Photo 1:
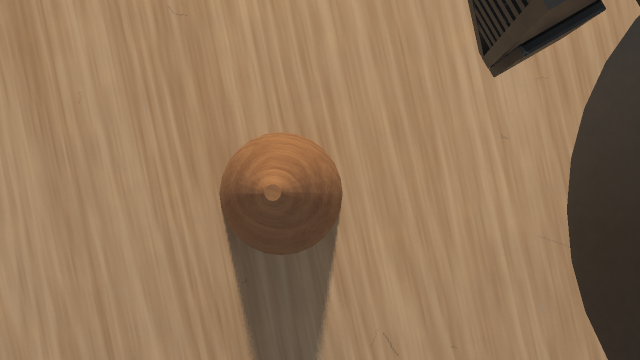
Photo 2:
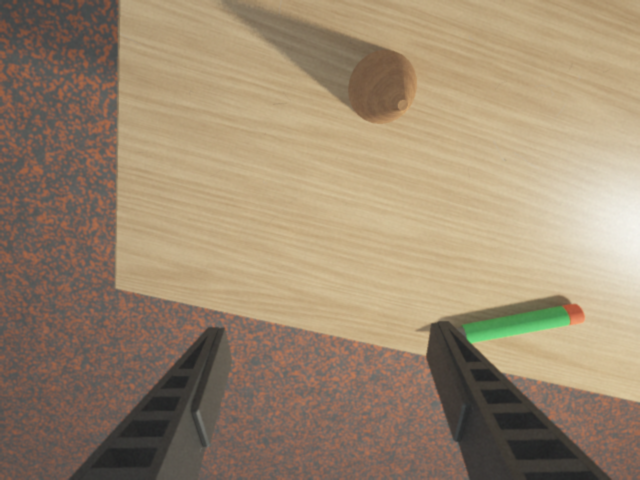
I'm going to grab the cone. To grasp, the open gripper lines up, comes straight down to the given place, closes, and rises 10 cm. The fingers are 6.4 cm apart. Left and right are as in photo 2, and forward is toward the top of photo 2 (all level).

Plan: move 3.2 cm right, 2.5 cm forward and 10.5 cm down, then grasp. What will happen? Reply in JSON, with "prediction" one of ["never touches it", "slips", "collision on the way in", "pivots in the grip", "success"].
{"prediction": "never touches it"}

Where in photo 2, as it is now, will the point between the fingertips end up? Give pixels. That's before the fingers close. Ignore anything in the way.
[384, 164]

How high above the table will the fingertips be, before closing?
4.0 cm

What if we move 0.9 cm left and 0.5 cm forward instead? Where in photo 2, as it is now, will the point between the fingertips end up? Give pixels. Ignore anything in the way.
[298, 330]

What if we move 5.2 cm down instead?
[325, 255]

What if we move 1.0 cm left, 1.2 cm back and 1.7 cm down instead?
[299, 333]

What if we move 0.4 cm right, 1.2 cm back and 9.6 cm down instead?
[330, 233]

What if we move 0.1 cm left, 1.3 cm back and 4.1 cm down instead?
[324, 294]

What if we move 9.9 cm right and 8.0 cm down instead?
[516, 227]

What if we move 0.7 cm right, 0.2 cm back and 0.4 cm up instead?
[350, 357]

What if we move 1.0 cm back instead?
[327, 363]
